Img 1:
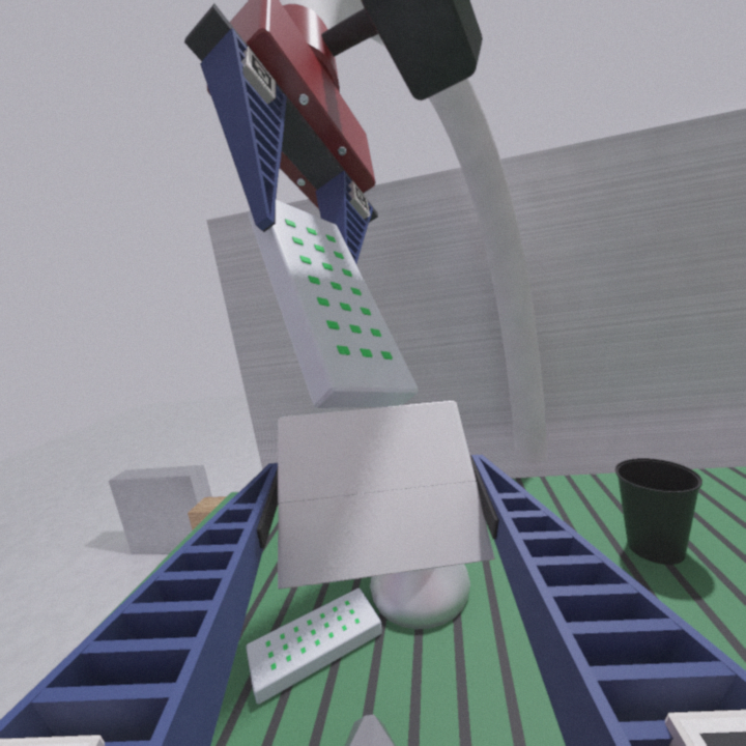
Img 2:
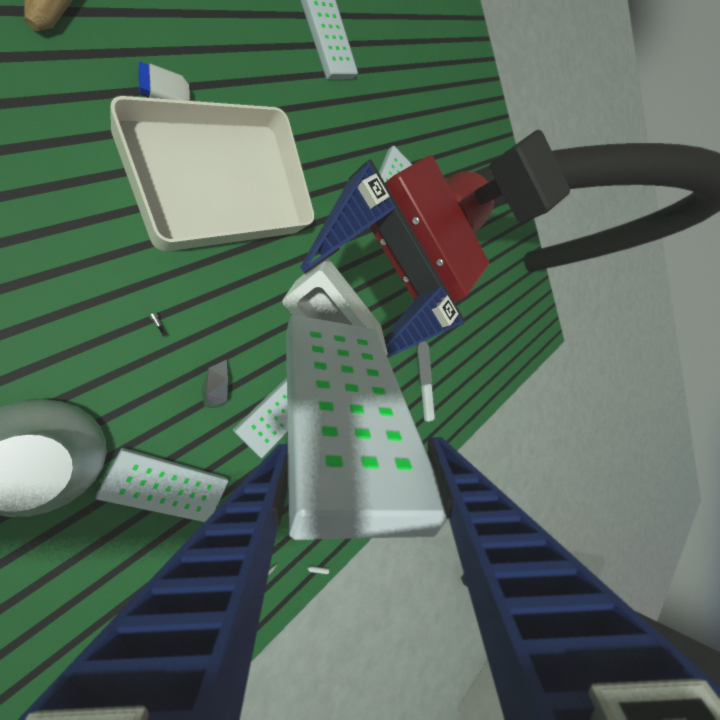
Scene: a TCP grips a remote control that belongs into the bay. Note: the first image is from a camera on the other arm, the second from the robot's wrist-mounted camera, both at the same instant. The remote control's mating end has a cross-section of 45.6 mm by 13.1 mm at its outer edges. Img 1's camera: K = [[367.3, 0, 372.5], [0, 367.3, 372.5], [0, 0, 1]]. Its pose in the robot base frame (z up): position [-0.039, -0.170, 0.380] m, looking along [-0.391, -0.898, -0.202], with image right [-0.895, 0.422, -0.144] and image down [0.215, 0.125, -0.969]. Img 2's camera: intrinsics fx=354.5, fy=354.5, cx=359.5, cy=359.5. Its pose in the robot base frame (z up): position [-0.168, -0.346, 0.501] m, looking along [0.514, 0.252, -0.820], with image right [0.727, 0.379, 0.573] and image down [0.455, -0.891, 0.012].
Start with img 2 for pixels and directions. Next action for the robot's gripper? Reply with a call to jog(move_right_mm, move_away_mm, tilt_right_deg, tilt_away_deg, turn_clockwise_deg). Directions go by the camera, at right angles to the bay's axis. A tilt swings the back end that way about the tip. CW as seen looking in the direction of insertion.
jog(2.2, 1.3, -10, -10, 37)
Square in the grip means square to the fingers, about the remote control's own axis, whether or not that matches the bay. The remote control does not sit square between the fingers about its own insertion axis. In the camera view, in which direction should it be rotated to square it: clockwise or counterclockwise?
Counterclockwise
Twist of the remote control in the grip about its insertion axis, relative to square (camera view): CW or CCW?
CW
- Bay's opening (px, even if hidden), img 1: [368, 423]
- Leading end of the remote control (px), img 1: [371, 399]
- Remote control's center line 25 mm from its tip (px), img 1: [349, 347]
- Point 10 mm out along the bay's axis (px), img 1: [365, 398]
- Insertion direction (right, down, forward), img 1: [0.12, 0.87, -0.48]
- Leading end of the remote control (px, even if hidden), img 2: [332, 332]
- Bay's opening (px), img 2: [336, 329]
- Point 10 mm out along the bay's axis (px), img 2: [335, 335]
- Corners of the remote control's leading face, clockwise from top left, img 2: [291, 315], [374, 329], [368, 346], [287, 334]
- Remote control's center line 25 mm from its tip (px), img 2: [338, 360]
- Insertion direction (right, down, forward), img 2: [-0.02, -0.41, 0.91]
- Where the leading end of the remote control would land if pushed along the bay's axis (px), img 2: [332, 326]
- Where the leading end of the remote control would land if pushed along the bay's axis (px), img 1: [374, 423]
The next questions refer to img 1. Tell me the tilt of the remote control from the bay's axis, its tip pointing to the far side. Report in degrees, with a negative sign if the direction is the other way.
1
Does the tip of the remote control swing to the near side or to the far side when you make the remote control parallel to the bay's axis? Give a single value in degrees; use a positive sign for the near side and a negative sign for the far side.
1
